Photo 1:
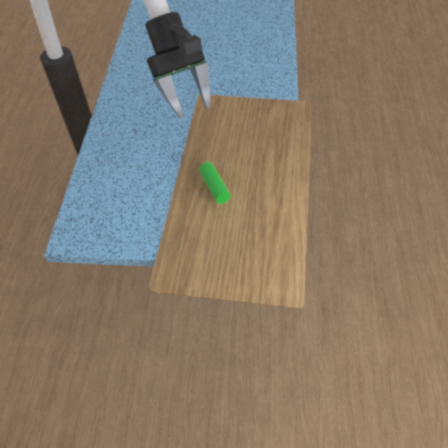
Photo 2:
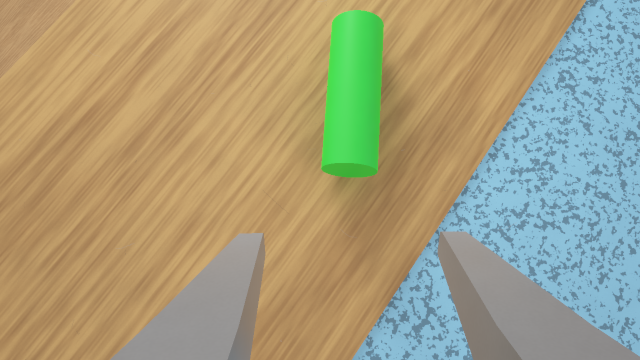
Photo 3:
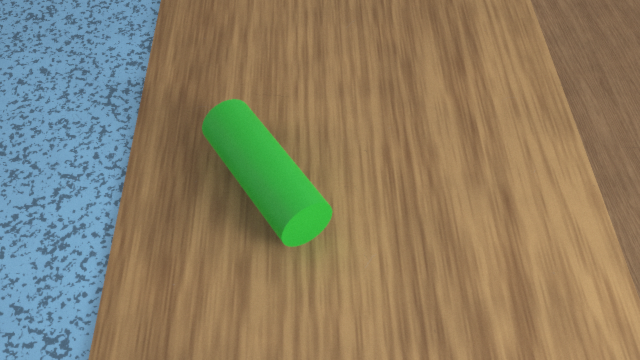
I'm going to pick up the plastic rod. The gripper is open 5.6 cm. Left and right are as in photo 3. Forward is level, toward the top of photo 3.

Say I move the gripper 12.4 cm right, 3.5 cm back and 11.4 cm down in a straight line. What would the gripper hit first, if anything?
Nothing
